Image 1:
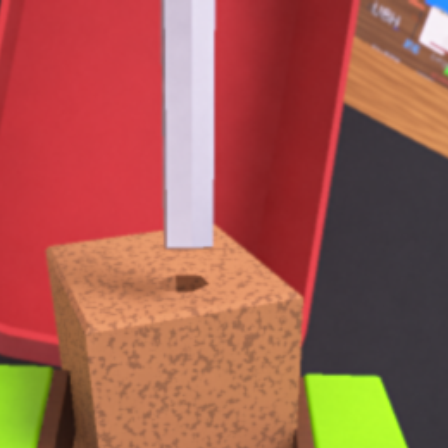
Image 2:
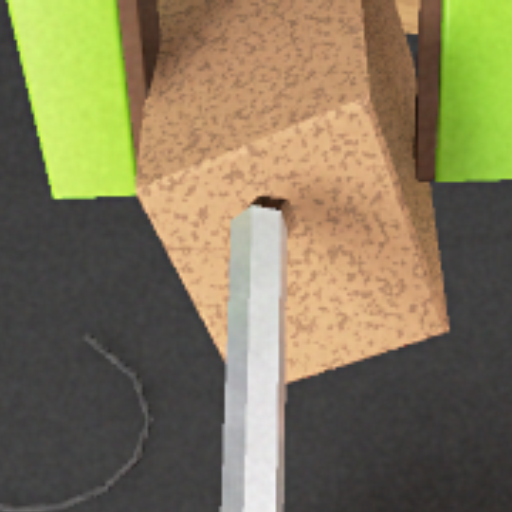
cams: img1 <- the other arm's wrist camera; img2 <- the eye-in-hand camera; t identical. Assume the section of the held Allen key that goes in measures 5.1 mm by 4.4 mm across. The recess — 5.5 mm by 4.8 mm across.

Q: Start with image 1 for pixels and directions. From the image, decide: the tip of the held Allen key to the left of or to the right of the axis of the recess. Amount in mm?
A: 0.6 mm right
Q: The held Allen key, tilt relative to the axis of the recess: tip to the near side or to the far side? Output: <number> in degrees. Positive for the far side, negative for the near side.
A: -15
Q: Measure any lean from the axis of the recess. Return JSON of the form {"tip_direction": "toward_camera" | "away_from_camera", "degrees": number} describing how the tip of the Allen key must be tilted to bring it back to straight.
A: {"tip_direction": "away_from_camera", "degrees": 15}
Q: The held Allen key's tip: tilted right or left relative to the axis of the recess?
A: left
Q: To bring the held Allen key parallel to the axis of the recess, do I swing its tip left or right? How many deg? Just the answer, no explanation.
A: 2° right
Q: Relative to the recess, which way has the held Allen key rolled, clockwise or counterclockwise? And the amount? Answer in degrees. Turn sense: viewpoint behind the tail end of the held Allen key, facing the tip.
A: 8° clockwise
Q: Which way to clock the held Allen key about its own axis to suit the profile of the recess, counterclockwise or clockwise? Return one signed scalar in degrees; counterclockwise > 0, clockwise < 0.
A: 8
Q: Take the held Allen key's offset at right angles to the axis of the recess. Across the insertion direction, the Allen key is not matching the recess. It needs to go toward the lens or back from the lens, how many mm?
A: Back from the lens, 2.9 mm.
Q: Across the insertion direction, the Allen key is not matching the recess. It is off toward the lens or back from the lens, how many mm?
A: Toward the lens, 2.9 mm.
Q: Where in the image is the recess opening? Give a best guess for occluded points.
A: [183, 283]
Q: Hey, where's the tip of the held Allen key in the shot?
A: [187, 249]
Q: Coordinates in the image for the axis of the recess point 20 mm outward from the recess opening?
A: [174, 74]
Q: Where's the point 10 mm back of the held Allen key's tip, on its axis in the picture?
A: [187, 140]
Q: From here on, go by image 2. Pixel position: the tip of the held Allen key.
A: [259, 222]
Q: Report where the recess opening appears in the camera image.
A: [269, 220]
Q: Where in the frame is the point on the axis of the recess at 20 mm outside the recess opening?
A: [268, 363]
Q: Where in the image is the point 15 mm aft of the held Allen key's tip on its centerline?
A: [256, 367]
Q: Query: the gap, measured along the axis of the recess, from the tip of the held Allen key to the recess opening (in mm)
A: 4.6
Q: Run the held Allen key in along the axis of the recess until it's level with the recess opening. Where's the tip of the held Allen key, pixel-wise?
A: [259, 192]
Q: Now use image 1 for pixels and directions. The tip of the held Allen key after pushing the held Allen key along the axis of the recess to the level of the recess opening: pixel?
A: [189, 293]
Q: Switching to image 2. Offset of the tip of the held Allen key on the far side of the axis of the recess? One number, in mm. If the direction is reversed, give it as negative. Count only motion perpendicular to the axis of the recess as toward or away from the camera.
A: -2.8
